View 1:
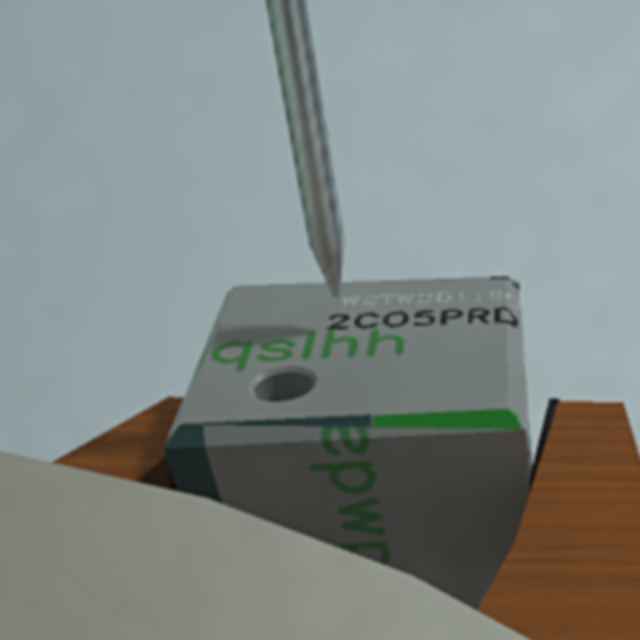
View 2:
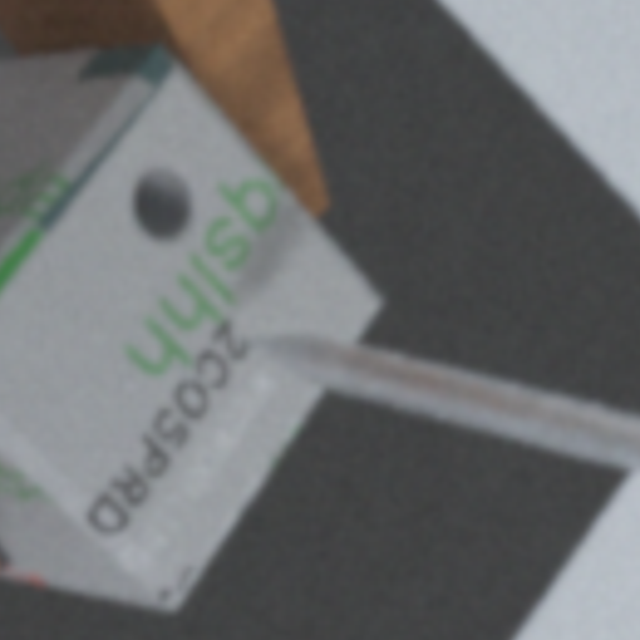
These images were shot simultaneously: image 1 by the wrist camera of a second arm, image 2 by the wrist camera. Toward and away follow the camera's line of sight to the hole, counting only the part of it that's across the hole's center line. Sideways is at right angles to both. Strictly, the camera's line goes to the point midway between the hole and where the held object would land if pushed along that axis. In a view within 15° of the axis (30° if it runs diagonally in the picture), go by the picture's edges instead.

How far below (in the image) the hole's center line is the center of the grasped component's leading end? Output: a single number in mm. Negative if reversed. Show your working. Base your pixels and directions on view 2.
Tip at [248, 341], hole at [166, 203]
Gap along the axis ≈ 2.6 mm
Pushed straight in, it lands at [224, 340]
Its miss has a component of 135.8 px down in the image
Scale that way ≈ 15.28 px/mm
Offset = 135.8 / 15.28 = 8.9 mm
Answer: 8.9

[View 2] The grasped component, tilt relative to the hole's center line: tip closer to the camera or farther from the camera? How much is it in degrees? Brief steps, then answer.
Tip at [248, 341]
20 mm back along its center line: [508, 409]
If it were straight, that would be at [455, 352]
The difference has a component of 67.0 px farther from the camera
At about 12.05 px/mm, that's 67.0 / 12.05 = 5.6 mm
Its rear end leans asin(5.6 / 20) = 16° that way, so its tip points closer to the camera
Answer: 16° closer

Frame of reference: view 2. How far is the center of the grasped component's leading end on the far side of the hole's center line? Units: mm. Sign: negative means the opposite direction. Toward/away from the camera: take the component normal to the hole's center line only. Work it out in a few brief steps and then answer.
View 2: tip at [248, 341], hole at [166, 203]
View 1: tip at [336, 297], hole at [283, 383]
Let g be the gap along the axis, d the offset away from view 2's camera, and s the offset downward in view 2
s ≈ 8.9 mm
In view 2 it looks 4.9 mm out along the axis: 0.57 g + 0.82 d - 0.05 s = 4.9
In view 1 it looks 6.4 mm out along the axis: 0.86 g + 0.46 d + 0.22 s = 6.4
Solving: g = 2.7 mm, d = 4.7 mm
Answer: 4.7
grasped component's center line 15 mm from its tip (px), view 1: [305, 113]
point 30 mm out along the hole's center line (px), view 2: [486, 195]
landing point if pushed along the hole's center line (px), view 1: [341, 324]

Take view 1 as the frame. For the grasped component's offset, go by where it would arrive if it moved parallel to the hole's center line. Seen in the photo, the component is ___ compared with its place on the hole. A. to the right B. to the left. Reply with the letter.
A

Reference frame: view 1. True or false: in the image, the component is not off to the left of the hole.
True

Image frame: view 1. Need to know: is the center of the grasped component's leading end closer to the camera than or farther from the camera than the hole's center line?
farther

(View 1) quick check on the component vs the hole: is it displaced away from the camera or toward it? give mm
away from the camera, 8.3 mm
